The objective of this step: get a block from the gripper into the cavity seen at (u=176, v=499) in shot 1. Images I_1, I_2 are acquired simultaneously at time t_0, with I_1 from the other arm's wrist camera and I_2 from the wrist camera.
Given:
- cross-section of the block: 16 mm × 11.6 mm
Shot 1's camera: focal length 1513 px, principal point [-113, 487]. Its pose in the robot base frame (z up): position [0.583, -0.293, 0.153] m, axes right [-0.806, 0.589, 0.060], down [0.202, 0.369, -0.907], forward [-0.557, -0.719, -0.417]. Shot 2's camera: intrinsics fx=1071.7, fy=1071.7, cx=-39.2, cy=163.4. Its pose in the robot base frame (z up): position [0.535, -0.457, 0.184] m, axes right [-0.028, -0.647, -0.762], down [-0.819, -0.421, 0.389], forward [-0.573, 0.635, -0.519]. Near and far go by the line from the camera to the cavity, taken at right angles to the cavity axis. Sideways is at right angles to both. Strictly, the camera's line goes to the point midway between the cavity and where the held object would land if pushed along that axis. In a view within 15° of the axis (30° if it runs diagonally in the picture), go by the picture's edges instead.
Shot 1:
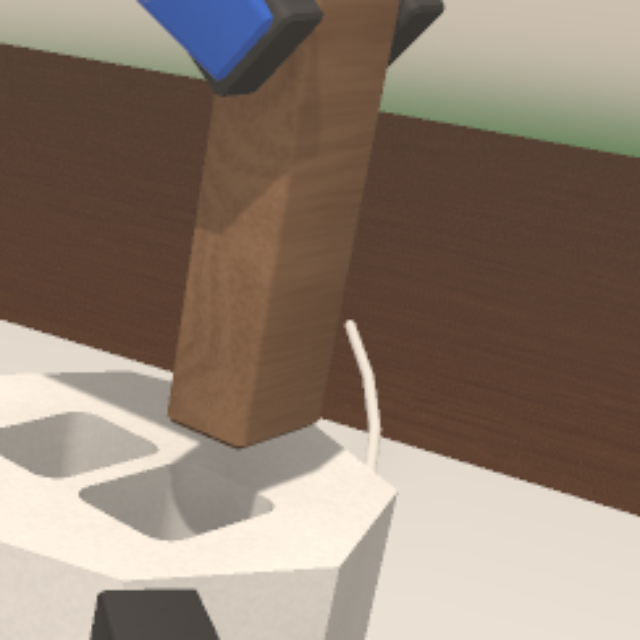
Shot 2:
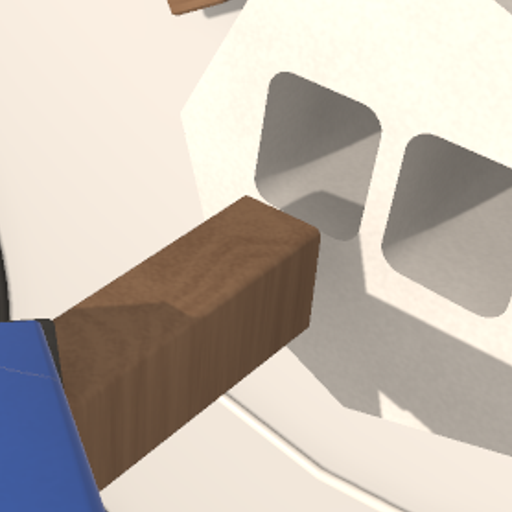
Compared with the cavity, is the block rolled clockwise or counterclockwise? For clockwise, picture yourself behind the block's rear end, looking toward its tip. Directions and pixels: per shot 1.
Counterclockwise

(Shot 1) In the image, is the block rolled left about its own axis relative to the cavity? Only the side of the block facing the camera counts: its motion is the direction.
No
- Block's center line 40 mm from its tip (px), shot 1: [299, 86]
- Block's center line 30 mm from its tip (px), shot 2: [117, 375]

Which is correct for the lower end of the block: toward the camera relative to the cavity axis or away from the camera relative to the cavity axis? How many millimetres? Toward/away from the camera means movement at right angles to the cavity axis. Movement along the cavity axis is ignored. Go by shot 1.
Away, 10.2 mm

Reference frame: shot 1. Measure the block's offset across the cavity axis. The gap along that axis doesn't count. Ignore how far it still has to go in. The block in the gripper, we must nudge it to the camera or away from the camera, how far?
To the camera, 10.2 mm.
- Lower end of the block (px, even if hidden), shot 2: [279, 259]
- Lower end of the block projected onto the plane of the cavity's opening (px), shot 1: [233, 474]
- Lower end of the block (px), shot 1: [242, 423]

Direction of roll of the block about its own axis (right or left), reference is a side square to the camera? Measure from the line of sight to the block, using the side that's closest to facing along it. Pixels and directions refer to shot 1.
Left
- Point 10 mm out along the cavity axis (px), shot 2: [264, 189]
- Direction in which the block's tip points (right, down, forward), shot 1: [-0.06, 0.91, 0.42]
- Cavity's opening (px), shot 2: [313, 157]
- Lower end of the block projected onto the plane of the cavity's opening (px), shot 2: [310, 237]

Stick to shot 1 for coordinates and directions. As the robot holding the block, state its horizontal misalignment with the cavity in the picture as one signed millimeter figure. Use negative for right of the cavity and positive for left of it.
-6.2 mm

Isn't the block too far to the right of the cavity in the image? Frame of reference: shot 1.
Yes
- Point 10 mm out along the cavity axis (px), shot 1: [188, 420]
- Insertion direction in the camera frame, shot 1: [-0.06, 0.91, 0.42]
